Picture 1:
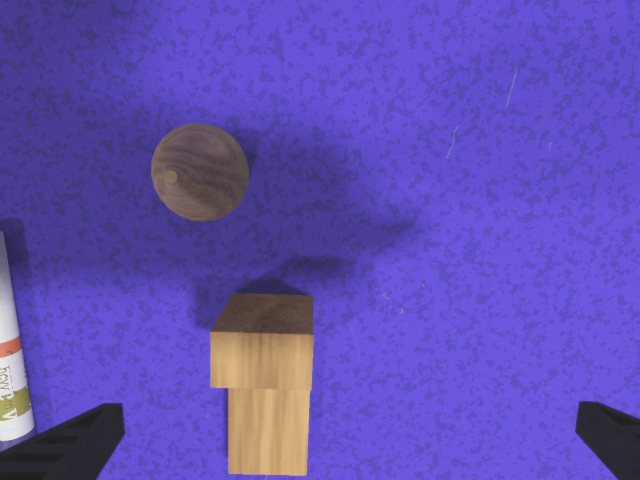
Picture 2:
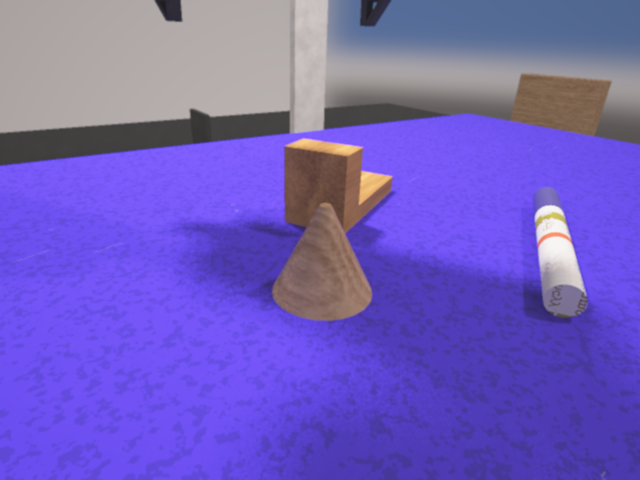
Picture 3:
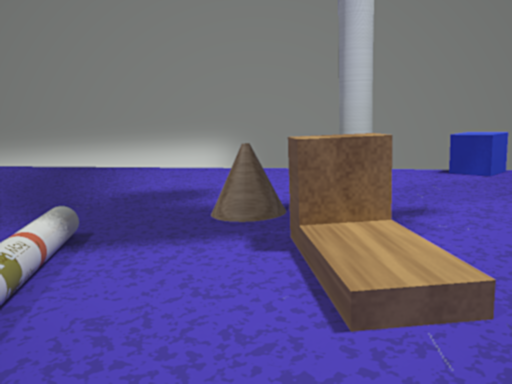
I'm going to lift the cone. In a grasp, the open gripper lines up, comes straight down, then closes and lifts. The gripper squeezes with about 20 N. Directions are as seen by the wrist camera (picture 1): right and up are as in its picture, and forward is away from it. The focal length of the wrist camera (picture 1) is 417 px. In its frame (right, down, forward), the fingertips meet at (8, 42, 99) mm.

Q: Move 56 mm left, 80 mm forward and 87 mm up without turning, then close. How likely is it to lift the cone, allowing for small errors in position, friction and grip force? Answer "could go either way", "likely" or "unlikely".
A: unlikely

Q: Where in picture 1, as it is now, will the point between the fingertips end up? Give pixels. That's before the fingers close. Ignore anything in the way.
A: (208, 136)

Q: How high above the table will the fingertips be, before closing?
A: 13 mm

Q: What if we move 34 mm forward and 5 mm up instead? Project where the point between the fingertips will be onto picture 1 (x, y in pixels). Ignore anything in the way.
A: (344, 356)

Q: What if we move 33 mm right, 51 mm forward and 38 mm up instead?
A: (433, 250)

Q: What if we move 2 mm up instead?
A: (352, 409)
